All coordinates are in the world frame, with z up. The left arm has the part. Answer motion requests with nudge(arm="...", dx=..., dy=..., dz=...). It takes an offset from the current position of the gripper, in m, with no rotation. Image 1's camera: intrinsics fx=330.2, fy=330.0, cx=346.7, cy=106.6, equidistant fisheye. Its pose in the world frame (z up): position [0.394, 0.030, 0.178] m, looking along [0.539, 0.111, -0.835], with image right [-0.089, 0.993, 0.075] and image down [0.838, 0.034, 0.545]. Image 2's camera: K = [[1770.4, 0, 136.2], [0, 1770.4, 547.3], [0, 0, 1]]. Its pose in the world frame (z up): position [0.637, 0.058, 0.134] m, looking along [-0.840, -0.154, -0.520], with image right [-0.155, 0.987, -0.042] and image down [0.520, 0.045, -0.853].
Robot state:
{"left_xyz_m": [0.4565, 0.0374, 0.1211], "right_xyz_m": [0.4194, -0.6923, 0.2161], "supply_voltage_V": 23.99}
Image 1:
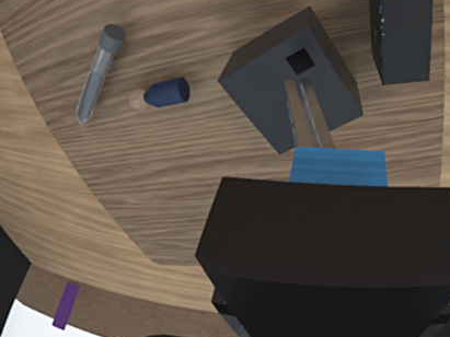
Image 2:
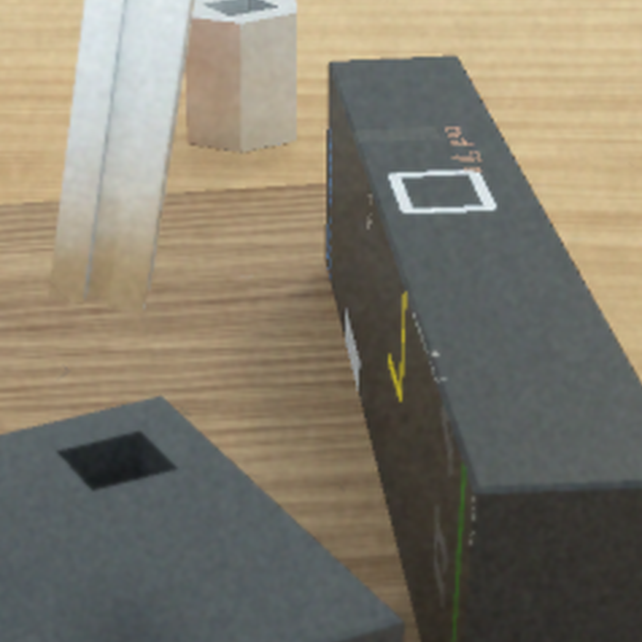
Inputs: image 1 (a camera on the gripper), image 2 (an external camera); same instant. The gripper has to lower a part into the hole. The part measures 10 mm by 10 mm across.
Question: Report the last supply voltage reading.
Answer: 23.99 V

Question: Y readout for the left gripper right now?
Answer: 0.0374 m
